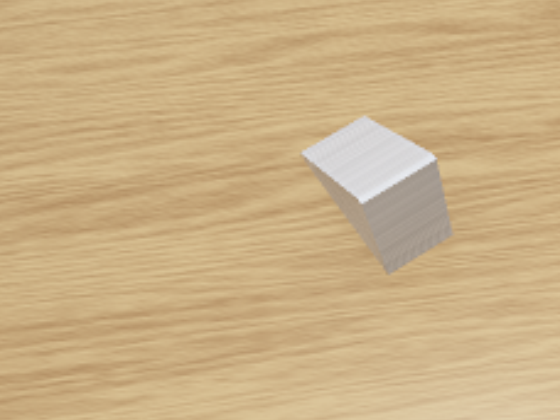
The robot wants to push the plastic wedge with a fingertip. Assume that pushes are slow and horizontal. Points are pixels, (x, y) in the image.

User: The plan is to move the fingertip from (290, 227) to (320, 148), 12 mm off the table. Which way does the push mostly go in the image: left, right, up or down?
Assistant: up

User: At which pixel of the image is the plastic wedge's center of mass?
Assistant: (381, 187)

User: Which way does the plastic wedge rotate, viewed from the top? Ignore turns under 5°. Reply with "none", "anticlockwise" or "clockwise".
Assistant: clockwise
